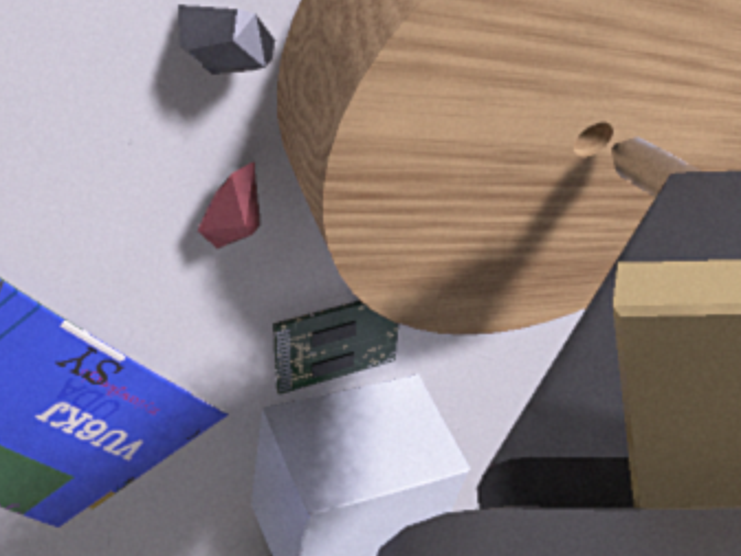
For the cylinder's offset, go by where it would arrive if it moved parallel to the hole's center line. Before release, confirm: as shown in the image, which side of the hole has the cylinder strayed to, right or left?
Right
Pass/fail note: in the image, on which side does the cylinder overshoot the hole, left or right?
Right
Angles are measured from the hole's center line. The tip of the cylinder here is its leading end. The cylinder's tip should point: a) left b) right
b
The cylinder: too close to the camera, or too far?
Too far
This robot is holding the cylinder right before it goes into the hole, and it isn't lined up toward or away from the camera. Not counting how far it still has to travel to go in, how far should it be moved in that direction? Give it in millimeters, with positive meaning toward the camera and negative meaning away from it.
+1 mm
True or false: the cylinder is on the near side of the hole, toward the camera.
False
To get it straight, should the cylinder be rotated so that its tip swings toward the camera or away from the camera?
Toward the camera
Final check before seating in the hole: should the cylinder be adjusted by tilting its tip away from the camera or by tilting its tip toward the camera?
It should be adjusted by tilting its tip 16.6° toward the camera.
